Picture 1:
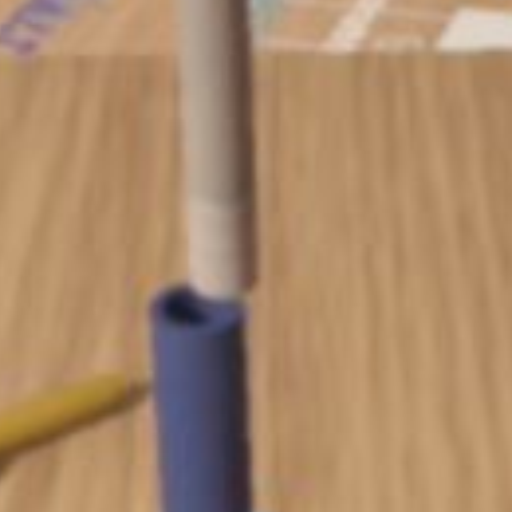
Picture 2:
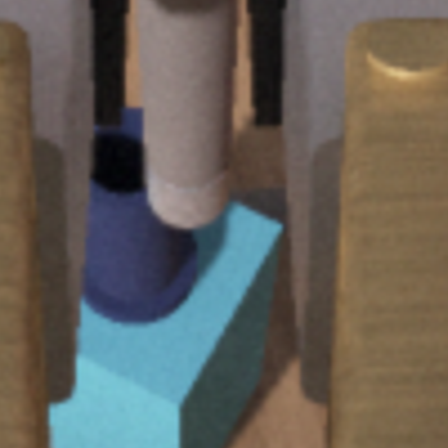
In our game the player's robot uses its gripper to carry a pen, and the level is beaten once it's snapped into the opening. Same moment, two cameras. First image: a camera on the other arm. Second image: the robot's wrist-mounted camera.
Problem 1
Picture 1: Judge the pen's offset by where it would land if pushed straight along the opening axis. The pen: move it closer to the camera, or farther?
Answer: Farther
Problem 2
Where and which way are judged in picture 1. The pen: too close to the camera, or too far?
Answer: Too close
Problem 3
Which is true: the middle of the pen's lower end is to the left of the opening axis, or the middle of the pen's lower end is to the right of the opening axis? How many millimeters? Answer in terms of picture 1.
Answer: Right, 3.8 mm
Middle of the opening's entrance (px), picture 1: (196, 306)
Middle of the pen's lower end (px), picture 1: (226, 286)
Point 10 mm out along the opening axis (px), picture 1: (193, 238)
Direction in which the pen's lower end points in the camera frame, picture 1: [0.02, 0.92, 0.40]
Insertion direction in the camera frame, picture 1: [0.02, 0.92, 0.40]
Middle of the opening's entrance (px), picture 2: (125, 156)
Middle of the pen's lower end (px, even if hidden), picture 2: (188, 193)
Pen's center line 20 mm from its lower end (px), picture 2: (188, 127)
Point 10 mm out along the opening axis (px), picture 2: (122, 125)
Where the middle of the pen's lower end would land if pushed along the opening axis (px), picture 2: (188, 217)
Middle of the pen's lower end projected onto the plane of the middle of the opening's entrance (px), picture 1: (228, 345)
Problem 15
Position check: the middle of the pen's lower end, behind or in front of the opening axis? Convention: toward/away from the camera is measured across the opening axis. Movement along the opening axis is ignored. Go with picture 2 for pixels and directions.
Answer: In front
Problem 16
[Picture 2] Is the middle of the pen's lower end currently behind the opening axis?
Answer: No
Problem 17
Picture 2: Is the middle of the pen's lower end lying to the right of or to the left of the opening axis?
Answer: Right
